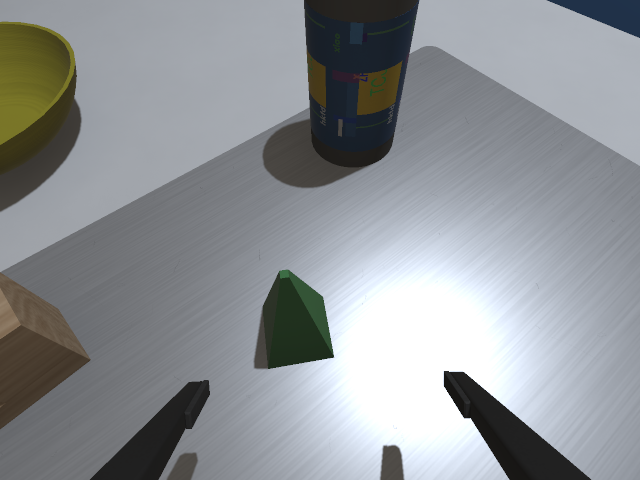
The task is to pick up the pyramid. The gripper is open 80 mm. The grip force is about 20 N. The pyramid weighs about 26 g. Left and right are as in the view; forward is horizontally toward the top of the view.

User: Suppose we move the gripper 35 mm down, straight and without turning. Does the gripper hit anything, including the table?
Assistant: No

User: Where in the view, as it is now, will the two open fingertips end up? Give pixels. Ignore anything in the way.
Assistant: [232, 404] and [422, 396]

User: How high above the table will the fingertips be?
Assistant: 25 mm

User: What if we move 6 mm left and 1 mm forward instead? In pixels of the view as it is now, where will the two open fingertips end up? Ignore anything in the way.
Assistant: [191, 383] and [423, 374]

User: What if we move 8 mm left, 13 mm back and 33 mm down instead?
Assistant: [208, 438] and [408, 430]
